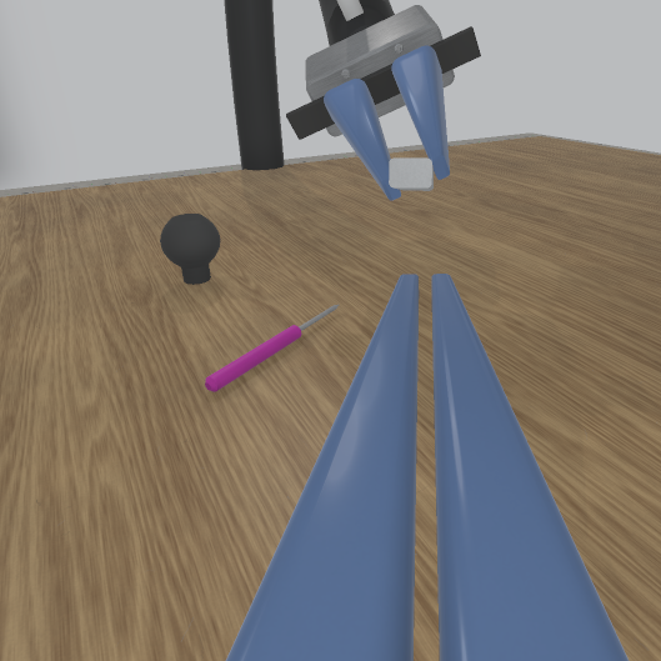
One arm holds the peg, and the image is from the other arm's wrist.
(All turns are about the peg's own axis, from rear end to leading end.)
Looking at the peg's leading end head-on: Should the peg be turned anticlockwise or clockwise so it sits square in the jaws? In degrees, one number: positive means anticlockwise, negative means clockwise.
24
